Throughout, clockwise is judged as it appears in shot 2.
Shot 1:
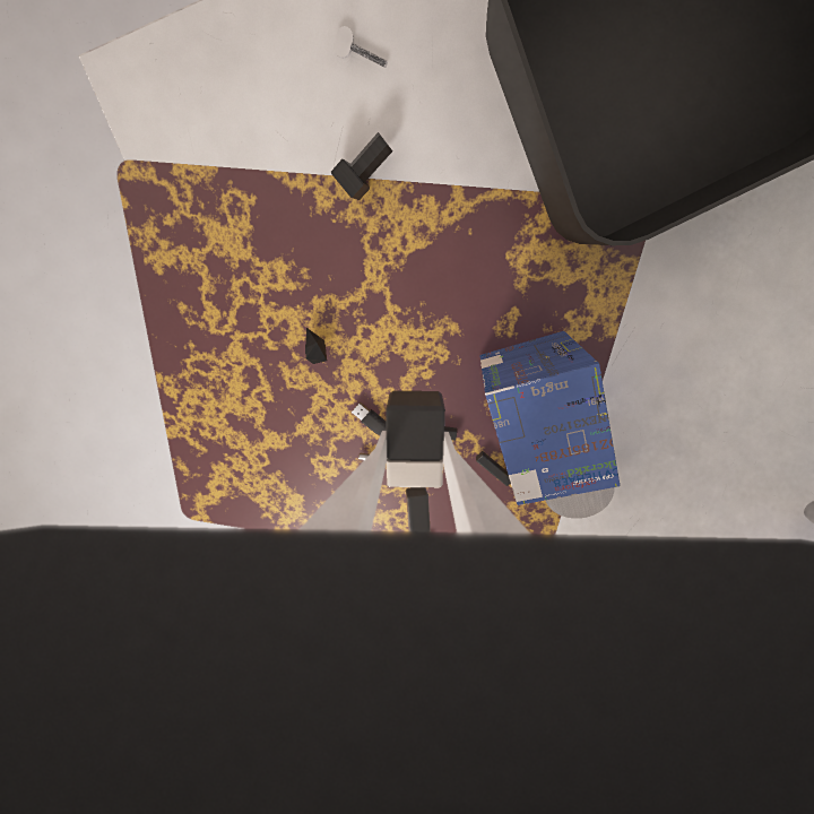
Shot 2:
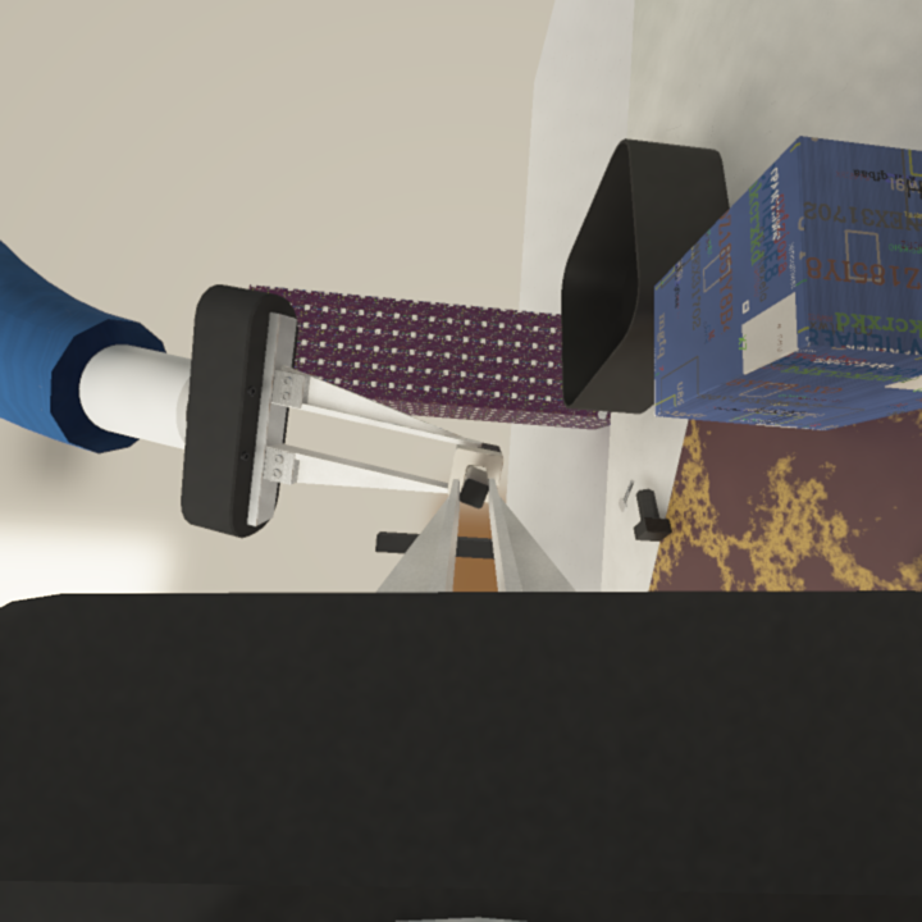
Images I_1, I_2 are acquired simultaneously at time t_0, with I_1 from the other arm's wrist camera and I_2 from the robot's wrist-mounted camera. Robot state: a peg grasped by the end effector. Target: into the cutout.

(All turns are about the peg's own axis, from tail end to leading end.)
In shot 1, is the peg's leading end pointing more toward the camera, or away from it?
toward
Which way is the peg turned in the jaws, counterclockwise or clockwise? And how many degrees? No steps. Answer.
clockwise, 22°
